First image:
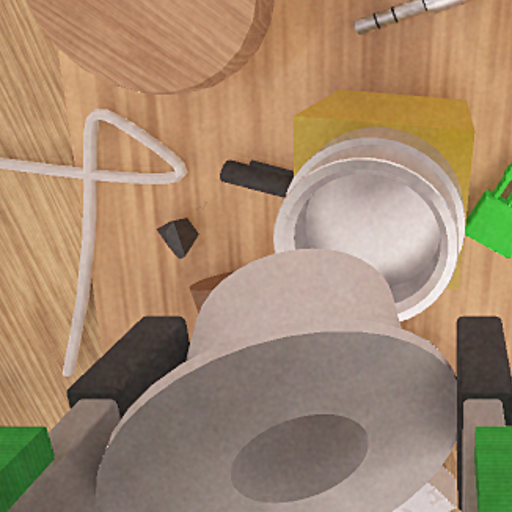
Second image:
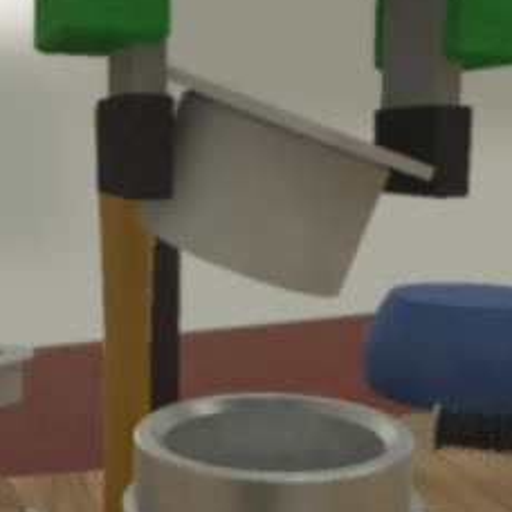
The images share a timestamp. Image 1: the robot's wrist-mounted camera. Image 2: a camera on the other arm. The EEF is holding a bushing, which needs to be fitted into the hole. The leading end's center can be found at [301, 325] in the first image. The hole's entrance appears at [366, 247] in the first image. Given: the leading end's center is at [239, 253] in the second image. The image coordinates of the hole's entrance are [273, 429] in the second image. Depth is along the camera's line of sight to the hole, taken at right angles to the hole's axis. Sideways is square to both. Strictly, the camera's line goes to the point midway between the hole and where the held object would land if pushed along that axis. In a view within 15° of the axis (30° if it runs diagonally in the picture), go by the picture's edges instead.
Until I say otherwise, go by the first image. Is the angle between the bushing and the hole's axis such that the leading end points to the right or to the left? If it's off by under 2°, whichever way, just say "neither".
Left
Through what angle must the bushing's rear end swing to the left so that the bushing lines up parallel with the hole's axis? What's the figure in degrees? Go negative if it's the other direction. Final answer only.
20
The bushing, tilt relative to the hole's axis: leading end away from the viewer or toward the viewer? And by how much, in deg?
Toward, 3°
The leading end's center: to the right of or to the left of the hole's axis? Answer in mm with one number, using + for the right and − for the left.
-6.4
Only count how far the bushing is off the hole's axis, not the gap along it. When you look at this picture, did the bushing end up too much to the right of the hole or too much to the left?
left
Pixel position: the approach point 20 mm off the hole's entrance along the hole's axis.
[349, 292]
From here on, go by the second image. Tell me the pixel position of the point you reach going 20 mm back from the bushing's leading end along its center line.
[283, 141]
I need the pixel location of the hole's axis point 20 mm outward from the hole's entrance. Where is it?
[276, 316]
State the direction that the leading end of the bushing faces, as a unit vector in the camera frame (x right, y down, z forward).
[-0.36, 0.92, 0.19]
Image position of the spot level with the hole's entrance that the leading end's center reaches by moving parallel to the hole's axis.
[236, 432]
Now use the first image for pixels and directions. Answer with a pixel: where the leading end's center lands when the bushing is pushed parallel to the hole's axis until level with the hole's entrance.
[339, 246]
